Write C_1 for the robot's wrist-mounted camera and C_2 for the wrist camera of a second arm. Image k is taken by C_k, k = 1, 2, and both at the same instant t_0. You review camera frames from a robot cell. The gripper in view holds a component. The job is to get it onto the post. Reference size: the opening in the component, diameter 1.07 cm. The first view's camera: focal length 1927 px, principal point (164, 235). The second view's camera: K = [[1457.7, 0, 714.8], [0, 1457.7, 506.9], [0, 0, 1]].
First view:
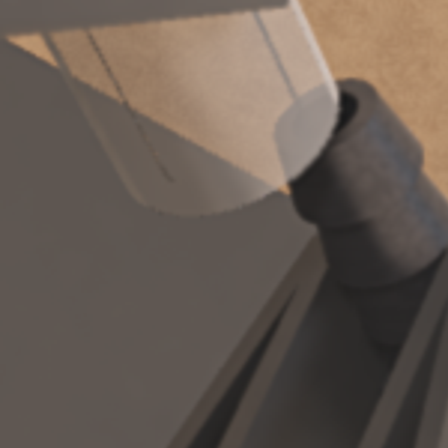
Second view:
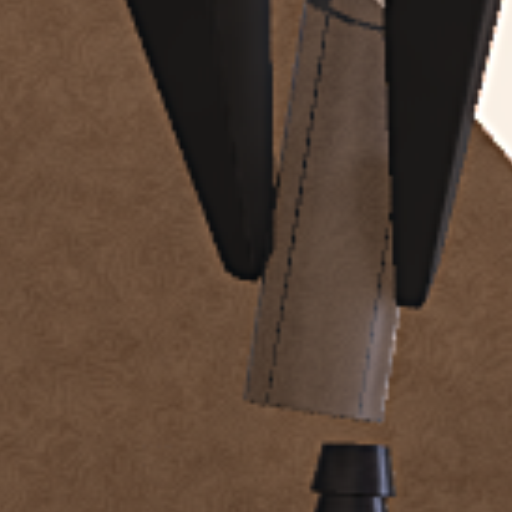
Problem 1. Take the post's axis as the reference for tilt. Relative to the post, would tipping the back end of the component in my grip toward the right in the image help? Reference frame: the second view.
No
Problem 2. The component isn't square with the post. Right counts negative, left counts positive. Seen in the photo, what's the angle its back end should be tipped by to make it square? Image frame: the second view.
5°
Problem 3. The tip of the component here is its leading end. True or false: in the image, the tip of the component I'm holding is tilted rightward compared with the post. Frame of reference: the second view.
False
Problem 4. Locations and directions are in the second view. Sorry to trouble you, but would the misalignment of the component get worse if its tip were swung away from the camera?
Yes
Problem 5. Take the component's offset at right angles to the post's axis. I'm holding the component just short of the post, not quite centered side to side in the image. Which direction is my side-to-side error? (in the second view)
Leftward.
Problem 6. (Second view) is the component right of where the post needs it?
no
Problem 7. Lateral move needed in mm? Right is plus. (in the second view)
5.3 mm
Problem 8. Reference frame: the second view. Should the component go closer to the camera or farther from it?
Farther
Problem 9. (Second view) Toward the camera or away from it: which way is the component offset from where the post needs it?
Toward
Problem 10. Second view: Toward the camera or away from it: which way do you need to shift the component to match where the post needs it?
Away
